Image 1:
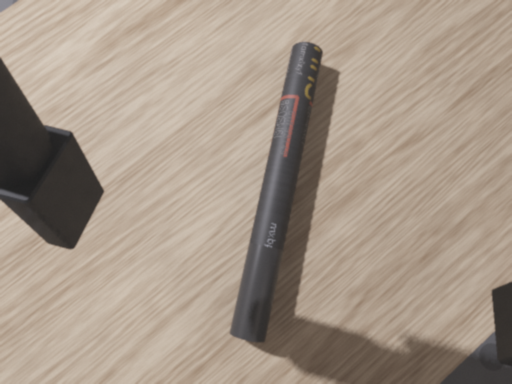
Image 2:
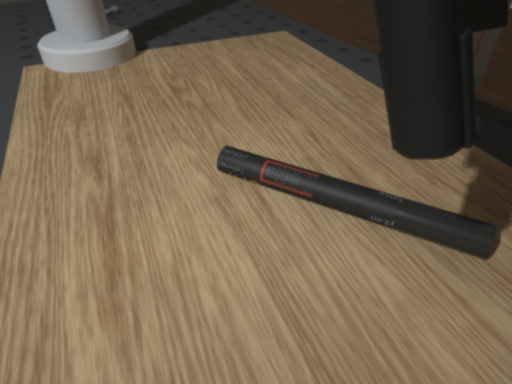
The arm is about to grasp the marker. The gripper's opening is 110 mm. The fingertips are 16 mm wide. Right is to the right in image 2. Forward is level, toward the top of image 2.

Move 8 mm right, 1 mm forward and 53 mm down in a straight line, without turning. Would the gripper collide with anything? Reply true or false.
false
